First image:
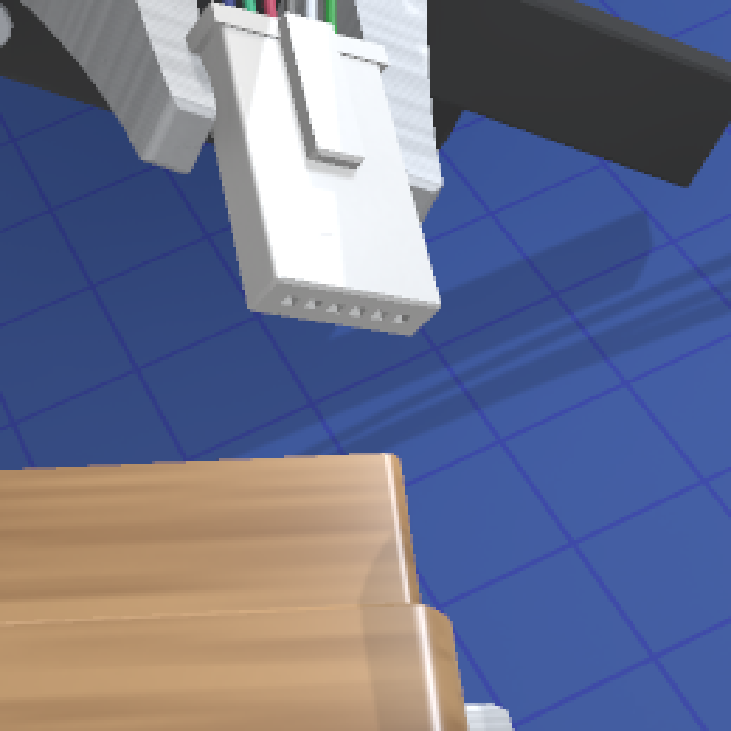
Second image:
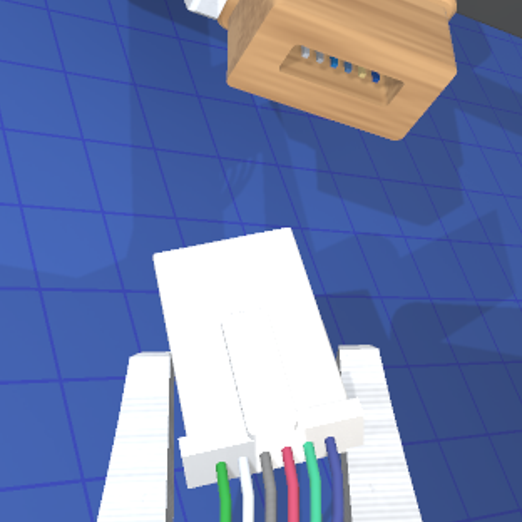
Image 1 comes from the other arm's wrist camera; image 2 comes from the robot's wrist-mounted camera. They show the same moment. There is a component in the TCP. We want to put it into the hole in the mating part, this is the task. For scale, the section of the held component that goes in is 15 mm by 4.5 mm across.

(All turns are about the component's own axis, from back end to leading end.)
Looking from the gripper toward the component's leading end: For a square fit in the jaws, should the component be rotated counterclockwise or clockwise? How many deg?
3° clockwise
